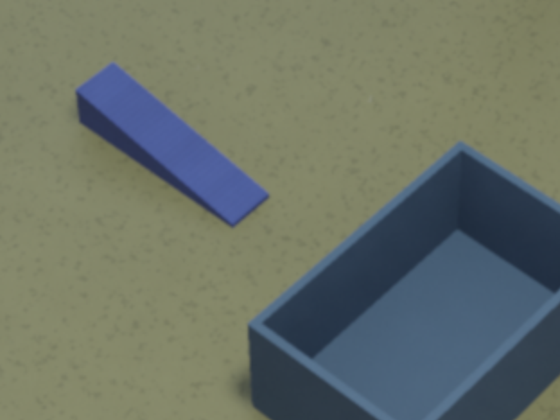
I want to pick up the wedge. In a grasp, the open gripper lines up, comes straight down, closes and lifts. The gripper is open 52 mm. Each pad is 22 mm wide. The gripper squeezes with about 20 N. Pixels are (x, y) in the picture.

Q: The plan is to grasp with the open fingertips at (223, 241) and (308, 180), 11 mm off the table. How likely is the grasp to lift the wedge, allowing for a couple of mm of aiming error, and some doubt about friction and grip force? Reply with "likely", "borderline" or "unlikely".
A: unlikely
